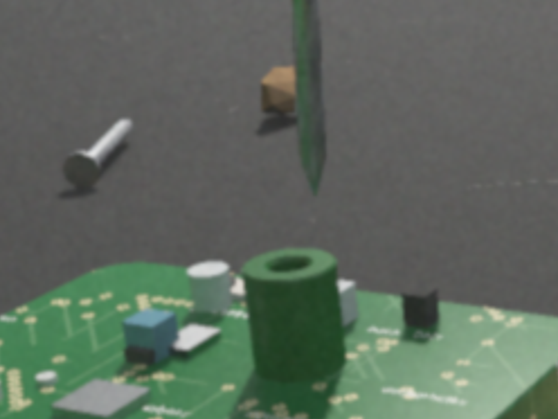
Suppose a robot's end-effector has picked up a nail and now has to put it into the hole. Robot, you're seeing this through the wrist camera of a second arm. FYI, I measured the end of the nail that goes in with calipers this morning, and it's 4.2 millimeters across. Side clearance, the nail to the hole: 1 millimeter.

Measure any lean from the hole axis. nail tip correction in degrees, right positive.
3

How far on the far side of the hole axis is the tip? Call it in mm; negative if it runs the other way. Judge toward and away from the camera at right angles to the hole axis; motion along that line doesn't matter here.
0.5

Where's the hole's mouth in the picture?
(288,263)

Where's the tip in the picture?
(314,195)

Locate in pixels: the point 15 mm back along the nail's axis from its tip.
(309,98)

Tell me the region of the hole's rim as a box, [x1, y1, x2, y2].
[268, 256, 309, 270]

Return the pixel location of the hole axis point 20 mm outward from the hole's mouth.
(273,138)

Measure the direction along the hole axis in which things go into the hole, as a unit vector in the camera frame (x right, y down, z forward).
[0.04, 0.93, 0.37]

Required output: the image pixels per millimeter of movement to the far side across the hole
2.2

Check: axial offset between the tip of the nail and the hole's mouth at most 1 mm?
No

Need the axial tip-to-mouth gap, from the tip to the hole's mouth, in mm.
10.3

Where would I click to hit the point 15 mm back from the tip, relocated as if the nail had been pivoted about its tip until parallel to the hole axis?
(303,100)

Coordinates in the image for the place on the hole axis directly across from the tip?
(280,200)

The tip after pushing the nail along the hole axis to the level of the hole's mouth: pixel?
(322,258)
